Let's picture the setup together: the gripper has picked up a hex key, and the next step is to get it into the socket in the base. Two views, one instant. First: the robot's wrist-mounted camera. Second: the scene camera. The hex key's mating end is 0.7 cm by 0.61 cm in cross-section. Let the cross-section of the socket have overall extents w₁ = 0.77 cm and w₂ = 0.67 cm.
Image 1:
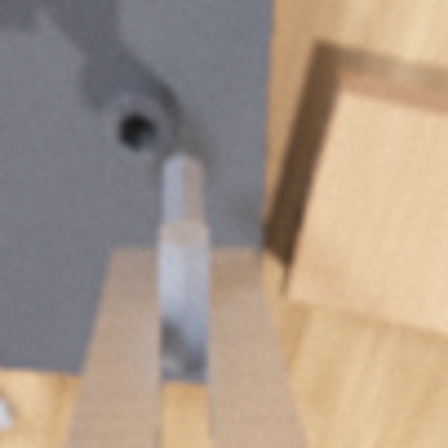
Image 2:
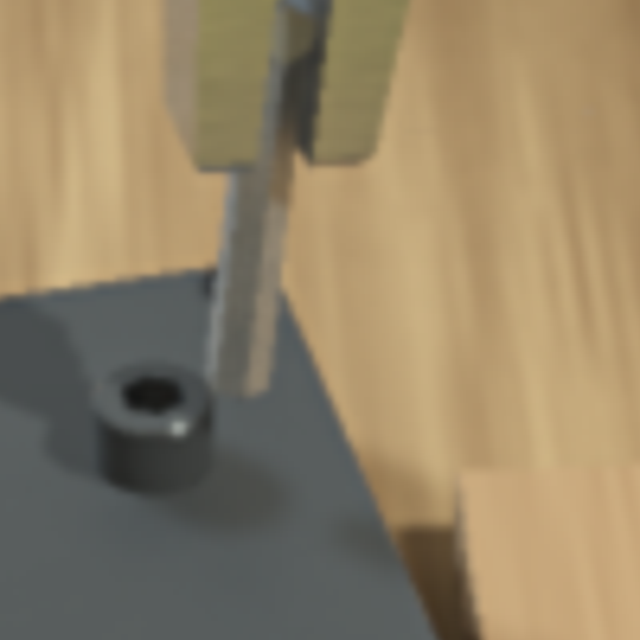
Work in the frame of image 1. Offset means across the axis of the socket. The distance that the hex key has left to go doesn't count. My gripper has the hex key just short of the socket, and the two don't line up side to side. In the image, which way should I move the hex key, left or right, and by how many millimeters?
Left, 9 mm

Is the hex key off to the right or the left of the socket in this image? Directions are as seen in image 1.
The right

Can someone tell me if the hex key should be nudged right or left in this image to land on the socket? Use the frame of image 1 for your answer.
It should be nudged left.

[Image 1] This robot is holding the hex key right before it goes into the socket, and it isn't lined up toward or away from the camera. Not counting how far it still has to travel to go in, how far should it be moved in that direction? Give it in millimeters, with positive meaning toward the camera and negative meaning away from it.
+3 mm

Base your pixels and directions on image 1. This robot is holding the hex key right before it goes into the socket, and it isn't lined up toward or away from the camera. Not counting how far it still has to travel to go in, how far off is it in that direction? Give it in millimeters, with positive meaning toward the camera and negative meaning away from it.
-3 mm

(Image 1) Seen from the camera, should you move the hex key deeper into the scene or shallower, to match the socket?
Shallower

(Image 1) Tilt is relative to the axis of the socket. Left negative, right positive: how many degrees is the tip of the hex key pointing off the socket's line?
-6°
